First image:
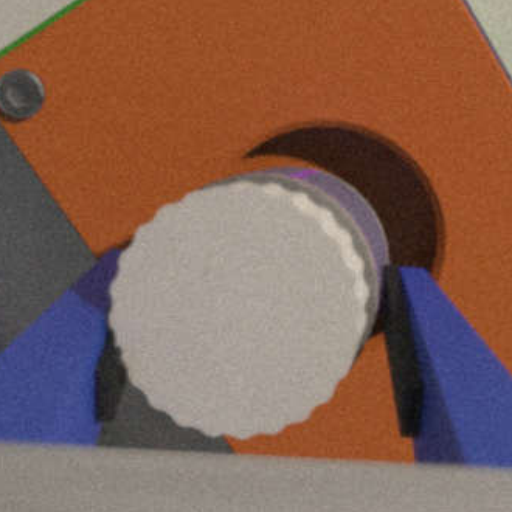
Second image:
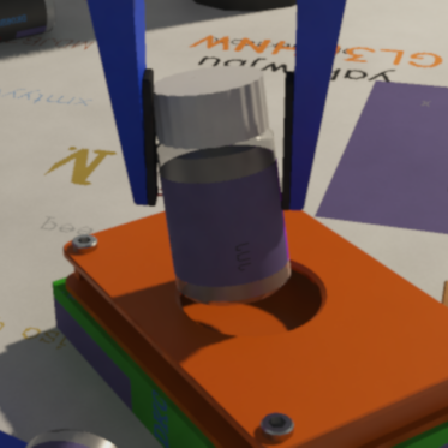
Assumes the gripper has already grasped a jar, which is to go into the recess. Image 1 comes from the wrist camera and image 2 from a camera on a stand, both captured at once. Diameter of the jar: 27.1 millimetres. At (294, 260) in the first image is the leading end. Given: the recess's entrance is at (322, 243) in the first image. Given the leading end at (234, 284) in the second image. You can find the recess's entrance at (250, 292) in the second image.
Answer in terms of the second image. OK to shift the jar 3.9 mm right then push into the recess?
Not yet. Swing the jar's rear end 7° right and 9° to the near side, pivoting on its leading end. Then make that move, and guide it straight in.
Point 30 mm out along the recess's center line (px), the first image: (325, 305)
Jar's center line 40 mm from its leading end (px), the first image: (249, 300)
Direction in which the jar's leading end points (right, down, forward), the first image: [0.10, -0.12, 0.99]
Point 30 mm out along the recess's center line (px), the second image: (250, 180)
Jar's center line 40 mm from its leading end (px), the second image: (212, 122)
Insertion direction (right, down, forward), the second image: [0.04, 0.90, 0.44]
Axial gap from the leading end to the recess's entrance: 3.3 mm
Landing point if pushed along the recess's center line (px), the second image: (234, 296)
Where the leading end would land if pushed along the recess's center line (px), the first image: (295, 255)
